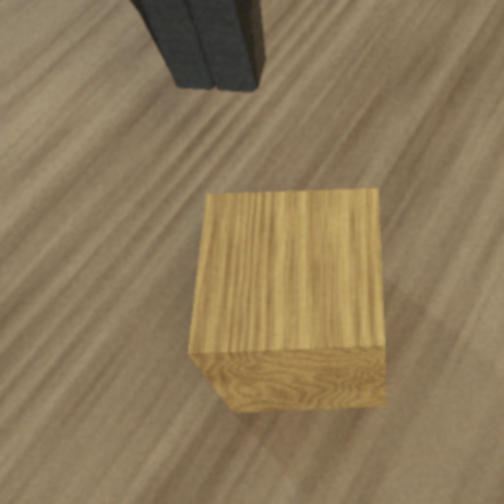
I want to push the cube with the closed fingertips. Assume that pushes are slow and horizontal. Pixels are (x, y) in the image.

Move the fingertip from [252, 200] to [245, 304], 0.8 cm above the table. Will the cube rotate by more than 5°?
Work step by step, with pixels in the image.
In the image, it goes mostly down.
The center of mass is at [301, 306]. Projected to the push's height, it's at [308, 327].
The push's line passes left of the center of mass.
Pushing down, left of the center of mass, turns it counterclockwise.
Answer: Yes
